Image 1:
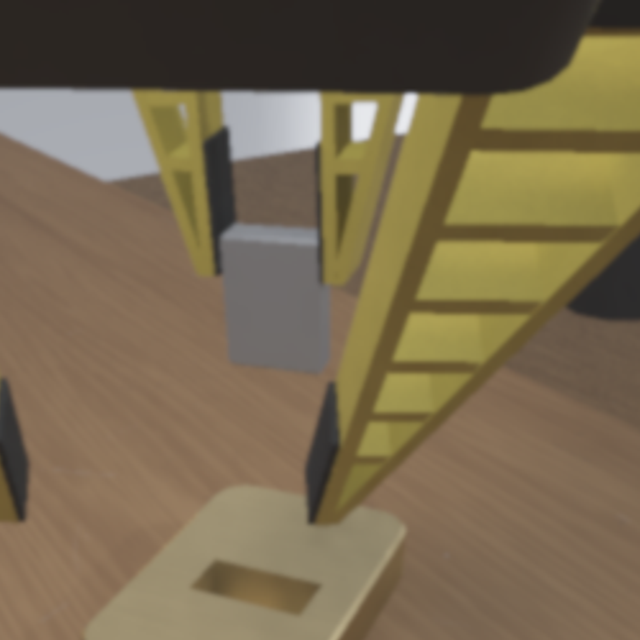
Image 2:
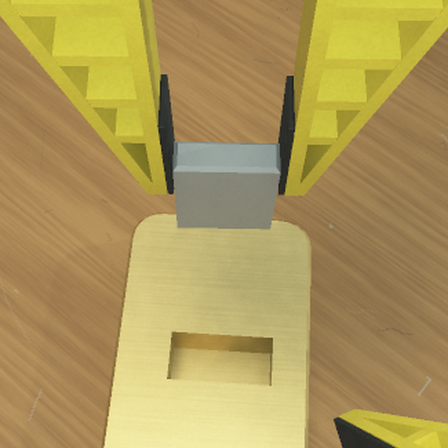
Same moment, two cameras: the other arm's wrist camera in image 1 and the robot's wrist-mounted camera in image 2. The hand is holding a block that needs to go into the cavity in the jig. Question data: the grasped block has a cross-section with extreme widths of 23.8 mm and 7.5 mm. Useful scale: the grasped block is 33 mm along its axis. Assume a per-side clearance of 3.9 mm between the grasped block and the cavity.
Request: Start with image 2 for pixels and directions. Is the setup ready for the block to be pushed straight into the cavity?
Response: No. Tilt the block's tail end 6° away from the viewer, pivoting on its lower end. Roll it 3° clockwise, as seen from its tail end. Move the block 18.6 mm toward the viewer. Then slide it straight in.
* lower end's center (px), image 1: [279, 364]
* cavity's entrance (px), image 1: [255, 586]
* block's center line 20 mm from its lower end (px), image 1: [276, 287]
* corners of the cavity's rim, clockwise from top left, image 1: [215, 559], [322, 584], [299, 616], [188, 588]
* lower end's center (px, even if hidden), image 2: [223, 216]
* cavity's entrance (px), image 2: [220, 358]
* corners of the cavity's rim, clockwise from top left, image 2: [171, 331], [273, 338], [271, 385], [166, 379]
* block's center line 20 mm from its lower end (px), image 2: [225, 182]
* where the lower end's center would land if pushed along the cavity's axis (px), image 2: [222, 302]
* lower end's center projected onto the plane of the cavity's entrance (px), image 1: [281, 550]

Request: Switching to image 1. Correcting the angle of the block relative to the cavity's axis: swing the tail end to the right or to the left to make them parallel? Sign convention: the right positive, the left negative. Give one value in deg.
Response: 1

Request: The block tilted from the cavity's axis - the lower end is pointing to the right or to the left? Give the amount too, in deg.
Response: 1° right
